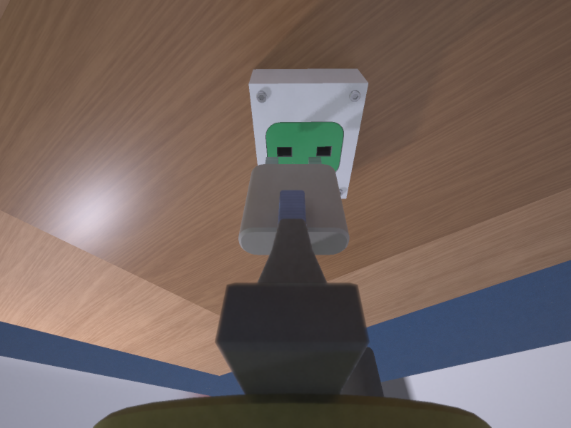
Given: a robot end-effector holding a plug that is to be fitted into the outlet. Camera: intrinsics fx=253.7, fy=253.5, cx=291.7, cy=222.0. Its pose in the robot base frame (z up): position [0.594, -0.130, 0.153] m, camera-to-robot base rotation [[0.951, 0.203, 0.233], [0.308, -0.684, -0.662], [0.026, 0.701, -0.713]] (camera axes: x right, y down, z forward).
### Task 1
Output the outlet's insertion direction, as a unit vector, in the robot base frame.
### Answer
[0.00, 0.00, -1.00]

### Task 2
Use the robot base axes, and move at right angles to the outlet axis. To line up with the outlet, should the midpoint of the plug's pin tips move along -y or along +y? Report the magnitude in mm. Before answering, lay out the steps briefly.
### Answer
Move right ≈ 6.3 mm, along [0.92, 0.40, 0.00]
Move to the far side ≈ 1.7 mm, along [0.40, -0.92, 0.00]
y: 6.3 × 0.4 + 1.7 × -0.92 = 1.0 mm
So: +y, 1.0 mm

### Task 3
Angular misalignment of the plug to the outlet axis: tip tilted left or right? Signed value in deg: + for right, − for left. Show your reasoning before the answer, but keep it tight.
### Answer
Tip at (293, 159)
20 mm back along its center line: (293, 182)
If it were straight, that would be at (294, 182)
The difference has a component of 1.1 px left
At about 2.13 px/mm, that's 1.1 / 2.13 = 0.5 mm
Its rear end leans asin(0.5 / 20) = 1° that way, so its tip points right
So: 1

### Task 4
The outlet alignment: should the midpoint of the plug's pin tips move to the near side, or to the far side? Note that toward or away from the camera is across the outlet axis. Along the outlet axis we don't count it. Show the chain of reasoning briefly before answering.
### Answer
Tip at (293, 159), outlet at (304, 151)
Gap along the axis ≈ 10.2 mm
Pushed straight in, it lands at (292, 150)
Its miss has a component of 2.9 px to the near side
Scale that way ≈ 1.64 px/mm
Offset = 2.9 / 1.64 = 1.8 mm
So: far side

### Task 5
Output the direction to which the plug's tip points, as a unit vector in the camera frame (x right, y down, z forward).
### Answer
[0.00, -0.71, 0.71]
